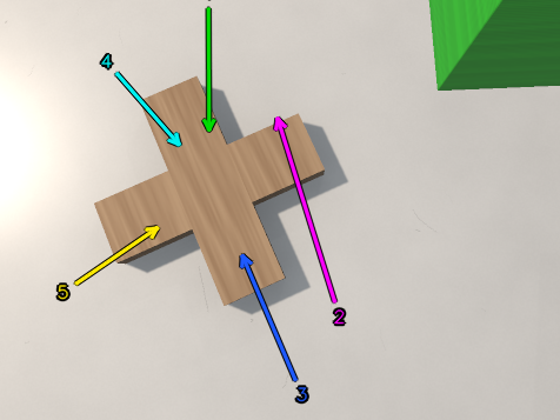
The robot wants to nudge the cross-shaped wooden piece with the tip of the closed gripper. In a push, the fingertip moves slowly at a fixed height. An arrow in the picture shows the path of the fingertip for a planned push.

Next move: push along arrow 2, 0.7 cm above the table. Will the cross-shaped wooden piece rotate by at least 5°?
Yes.
